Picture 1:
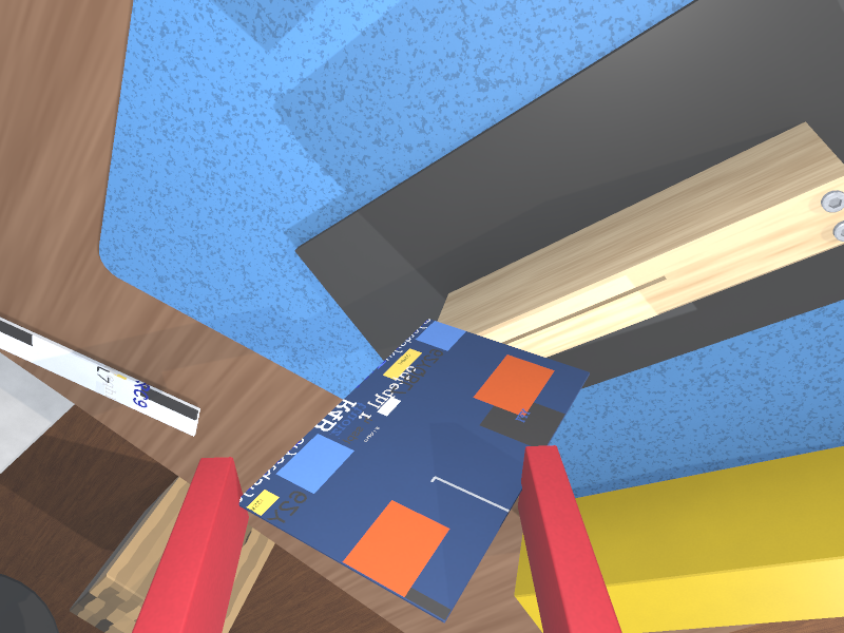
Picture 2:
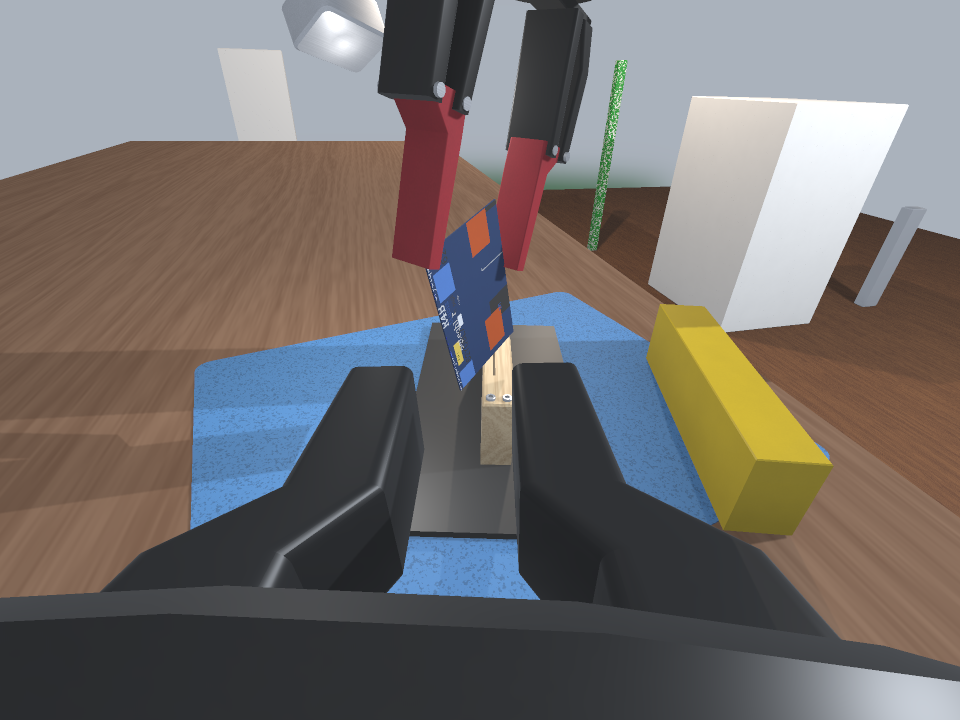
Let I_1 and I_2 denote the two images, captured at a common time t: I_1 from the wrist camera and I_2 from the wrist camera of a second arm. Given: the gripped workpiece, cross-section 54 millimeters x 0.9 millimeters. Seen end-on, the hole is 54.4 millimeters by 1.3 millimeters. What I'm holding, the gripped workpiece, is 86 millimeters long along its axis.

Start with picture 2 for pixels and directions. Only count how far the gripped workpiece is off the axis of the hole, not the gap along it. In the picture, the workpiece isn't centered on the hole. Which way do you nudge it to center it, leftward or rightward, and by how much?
Rightward, 3.3 mm
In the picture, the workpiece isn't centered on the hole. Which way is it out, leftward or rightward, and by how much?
Leftward, 3.3 mm
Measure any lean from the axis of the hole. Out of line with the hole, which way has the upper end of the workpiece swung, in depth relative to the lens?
Toward the lens
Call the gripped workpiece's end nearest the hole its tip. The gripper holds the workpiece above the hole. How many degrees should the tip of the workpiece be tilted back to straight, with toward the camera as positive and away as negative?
+13.7°
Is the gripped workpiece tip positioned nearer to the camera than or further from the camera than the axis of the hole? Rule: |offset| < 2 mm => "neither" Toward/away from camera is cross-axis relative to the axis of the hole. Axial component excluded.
nearer
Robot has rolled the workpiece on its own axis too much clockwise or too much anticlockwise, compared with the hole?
clockwise
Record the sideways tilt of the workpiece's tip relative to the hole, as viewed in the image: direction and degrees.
Right, 9.6°
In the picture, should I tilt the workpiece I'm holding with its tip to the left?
Yes
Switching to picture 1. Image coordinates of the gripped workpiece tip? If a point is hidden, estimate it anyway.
[504, 344]
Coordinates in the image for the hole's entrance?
[577, 313]
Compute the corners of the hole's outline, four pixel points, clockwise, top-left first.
[502, 342], [661, 277], [663, 280], [504, 345]
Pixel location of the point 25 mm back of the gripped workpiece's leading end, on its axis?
[467, 390]
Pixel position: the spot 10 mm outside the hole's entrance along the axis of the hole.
[575, 332]
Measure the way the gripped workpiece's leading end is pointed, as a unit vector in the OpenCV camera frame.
[0.51, -0.48, 0.71]
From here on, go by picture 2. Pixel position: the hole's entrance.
[493, 351]
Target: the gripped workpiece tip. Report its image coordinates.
[488, 359]
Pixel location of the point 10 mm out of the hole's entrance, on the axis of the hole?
[494, 337]
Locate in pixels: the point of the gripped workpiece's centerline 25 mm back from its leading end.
[481, 327]
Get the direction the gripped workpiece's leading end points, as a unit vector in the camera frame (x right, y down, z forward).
[0.15, 0.70, 0.70]
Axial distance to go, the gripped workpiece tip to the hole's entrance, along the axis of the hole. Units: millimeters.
7.8 mm
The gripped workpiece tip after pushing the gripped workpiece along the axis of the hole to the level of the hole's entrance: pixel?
[487, 370]
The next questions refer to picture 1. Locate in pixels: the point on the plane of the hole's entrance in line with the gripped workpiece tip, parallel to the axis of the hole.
[507, 330]
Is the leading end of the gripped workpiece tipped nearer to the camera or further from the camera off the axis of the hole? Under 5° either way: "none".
none
